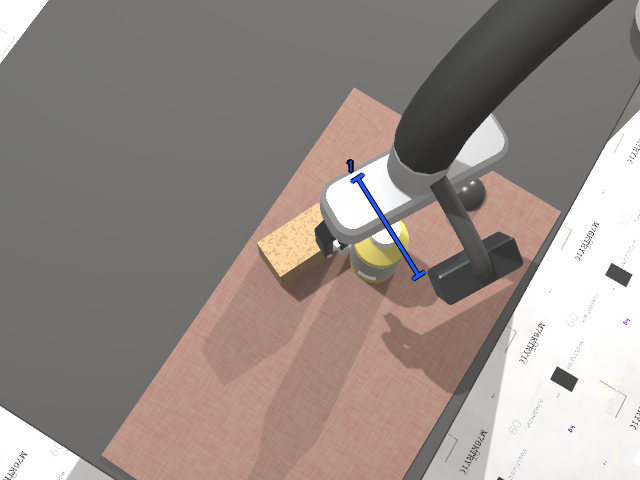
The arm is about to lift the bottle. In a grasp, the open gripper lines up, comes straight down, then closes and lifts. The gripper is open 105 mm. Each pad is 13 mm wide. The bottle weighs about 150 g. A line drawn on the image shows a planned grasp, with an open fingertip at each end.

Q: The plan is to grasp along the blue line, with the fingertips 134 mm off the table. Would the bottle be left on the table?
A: Yes.

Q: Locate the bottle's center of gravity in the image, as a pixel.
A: (378, 247)
